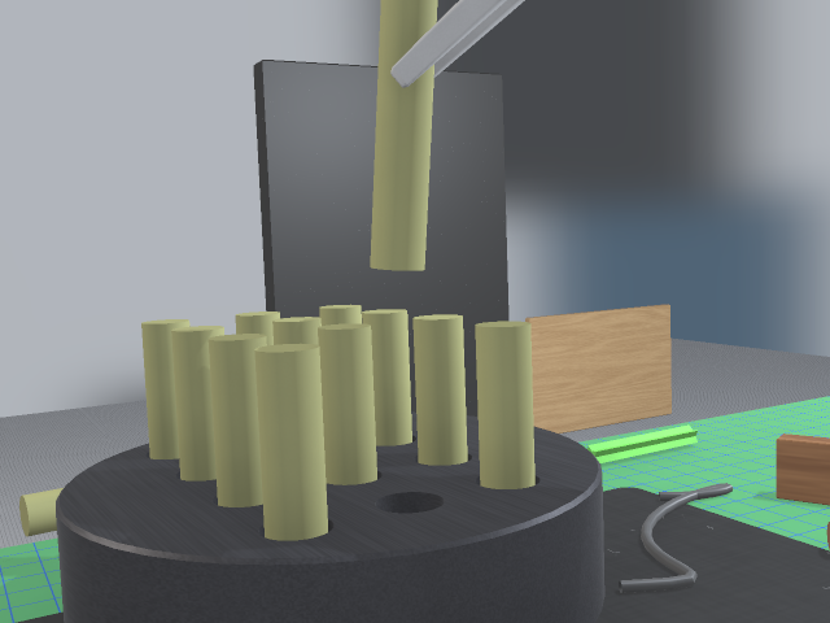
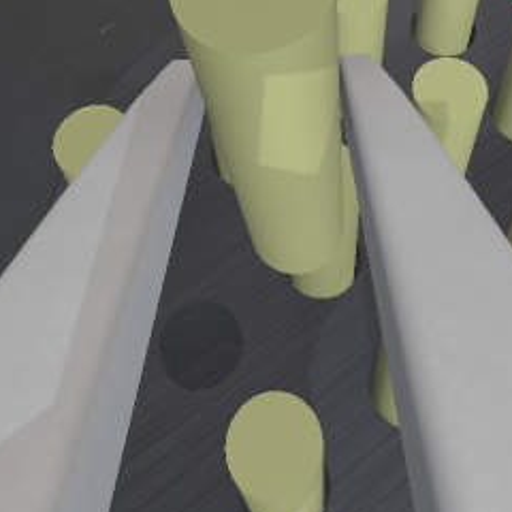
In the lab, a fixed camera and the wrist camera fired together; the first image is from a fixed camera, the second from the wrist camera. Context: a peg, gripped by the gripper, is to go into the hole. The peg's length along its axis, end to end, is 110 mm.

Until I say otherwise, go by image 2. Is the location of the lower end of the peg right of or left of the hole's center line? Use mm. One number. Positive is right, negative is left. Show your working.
Leading end at [296, 225], hole at [201, 344]
Gap along the axis ≈ 89.5 mm
Pushed straight in, it lands at [303, 331]
Its miss has a component of 102.9 px right
Scale that way ≈ 3.14 px/mm
Offset = 102.9 / 3.14 = 32.8 mm
Final answer: +32.8
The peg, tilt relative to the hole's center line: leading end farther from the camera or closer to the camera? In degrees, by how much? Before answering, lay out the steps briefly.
Leading end at [296, 225]
50 mm back along its center line: [282, 148]
If it were straight, that would be at [290, 127]
The difference has a component of 17.3 px closer to the camera
At about 4.65 px/mm, that's 17.3 / 4.65 = 3.7 mm
Its back end leans asin(3.7 / 50) = 4° that way, so its leading end points farther from the camera
Final answer: Farther, 4°
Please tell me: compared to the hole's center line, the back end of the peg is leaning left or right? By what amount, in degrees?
Left, 3°
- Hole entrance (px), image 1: [409, 502]
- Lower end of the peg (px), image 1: [397, 268]
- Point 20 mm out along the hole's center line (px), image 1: [407, 451]
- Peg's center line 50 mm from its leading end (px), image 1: [402, 146]
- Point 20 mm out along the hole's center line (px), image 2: [193, 325]
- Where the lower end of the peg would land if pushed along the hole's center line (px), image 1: [405, 478]
